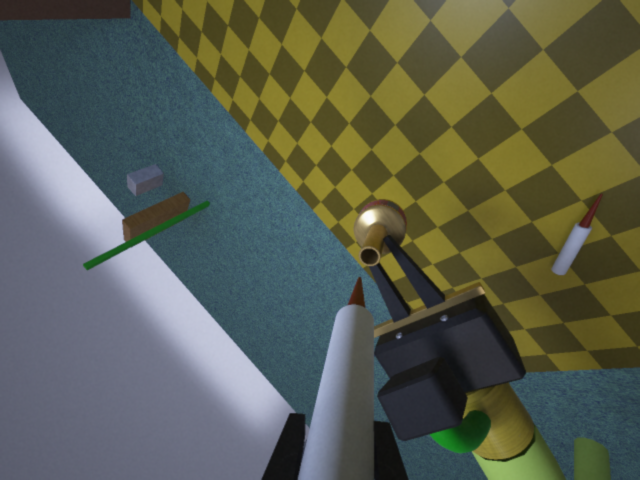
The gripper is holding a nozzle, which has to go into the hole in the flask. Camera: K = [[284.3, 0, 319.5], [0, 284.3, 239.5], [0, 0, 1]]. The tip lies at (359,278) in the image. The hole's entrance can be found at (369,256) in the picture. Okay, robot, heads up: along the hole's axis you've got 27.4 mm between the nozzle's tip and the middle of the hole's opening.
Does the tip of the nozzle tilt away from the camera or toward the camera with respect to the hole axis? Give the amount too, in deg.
7 deg away
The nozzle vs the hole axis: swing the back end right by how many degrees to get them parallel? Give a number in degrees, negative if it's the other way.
-6
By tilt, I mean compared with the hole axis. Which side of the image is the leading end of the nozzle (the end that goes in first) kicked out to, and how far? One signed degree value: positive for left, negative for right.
6°
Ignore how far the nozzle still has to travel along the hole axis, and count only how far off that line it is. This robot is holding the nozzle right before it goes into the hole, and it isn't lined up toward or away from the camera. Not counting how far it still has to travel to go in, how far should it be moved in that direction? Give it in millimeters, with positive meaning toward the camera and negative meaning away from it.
+1.9 mm
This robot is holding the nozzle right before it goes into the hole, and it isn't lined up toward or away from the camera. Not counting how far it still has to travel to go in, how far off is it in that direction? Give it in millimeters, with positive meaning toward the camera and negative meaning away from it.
-1.9 mm
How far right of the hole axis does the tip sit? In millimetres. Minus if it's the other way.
-0.8
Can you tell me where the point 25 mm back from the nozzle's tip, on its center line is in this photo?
(357,299)
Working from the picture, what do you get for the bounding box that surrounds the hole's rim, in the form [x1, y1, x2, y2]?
[360, 248, 378, 264]
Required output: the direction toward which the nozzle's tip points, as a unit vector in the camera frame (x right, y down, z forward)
[0.18, -0.29, 0.94]
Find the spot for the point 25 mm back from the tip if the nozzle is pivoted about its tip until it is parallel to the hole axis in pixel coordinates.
(350,302)
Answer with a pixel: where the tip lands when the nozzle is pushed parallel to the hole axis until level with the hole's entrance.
(367,258)
